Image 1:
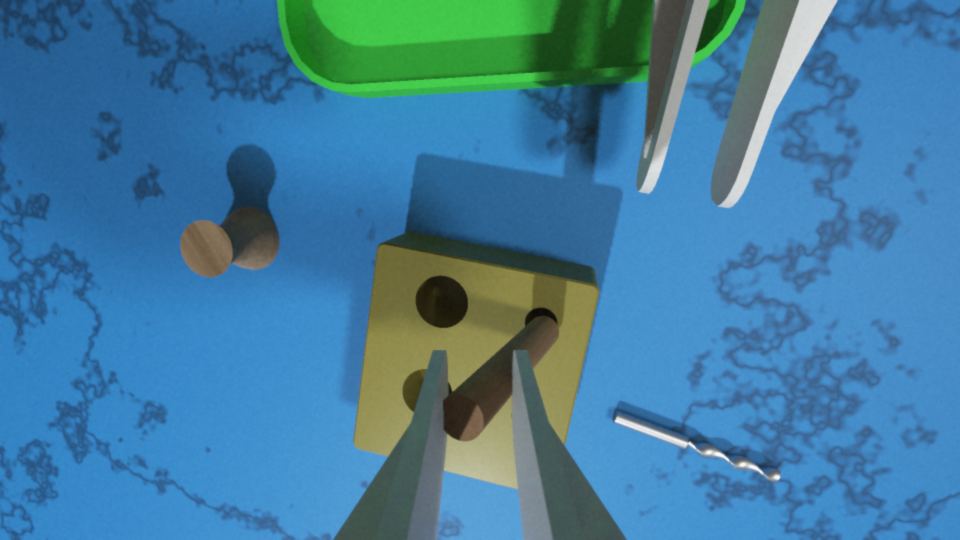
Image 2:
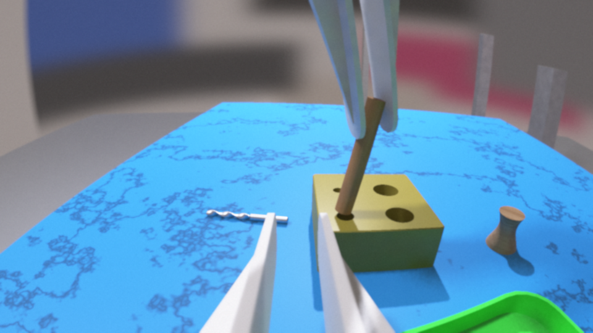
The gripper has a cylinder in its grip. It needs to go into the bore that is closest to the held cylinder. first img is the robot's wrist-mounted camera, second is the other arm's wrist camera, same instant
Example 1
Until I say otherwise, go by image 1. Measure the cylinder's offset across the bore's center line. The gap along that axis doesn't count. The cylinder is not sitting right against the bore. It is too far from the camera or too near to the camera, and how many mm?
Too far from the camera, by 1.6 mm.

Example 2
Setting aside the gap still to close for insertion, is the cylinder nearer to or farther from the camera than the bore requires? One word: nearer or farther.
farther

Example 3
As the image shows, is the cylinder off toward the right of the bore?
Yes

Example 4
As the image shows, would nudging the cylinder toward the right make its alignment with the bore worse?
Yes

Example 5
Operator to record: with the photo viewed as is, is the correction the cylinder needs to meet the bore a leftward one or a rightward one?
Leftward

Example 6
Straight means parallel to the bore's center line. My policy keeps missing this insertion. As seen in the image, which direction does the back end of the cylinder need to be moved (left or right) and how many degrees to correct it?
Right, 12 degrees
